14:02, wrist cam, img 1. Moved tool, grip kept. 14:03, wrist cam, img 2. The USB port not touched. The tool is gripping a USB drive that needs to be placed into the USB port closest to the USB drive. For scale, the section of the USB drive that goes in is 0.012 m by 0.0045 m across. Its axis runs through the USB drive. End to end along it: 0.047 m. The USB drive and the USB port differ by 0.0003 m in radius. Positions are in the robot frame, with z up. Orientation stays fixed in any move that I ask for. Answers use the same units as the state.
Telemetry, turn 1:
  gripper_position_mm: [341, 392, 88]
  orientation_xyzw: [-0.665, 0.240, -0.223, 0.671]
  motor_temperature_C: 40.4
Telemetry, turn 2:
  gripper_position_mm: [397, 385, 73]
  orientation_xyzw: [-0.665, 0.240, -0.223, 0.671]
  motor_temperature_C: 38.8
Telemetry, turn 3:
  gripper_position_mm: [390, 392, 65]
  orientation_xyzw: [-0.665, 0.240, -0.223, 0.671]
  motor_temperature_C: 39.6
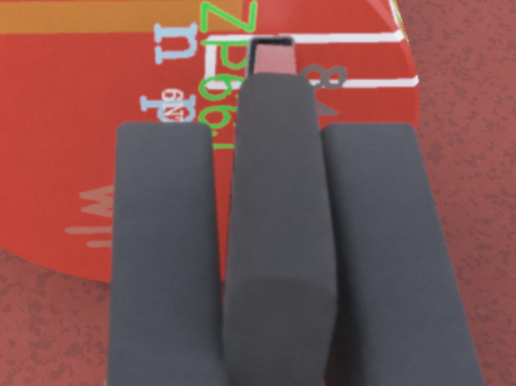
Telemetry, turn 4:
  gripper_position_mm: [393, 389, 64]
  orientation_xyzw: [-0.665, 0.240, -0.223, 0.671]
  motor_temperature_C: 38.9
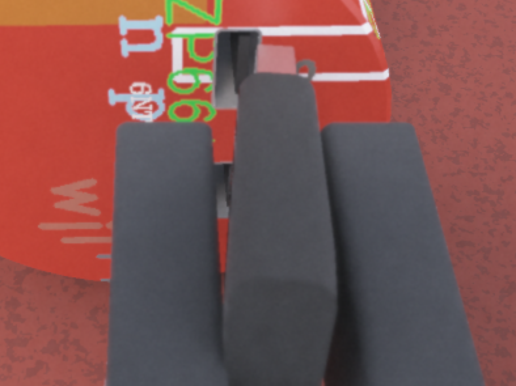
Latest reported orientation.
[-0.665, 0.240, -0.223, 0.671]
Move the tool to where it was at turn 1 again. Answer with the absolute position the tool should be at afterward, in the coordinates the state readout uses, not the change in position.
[341, 392, 88]
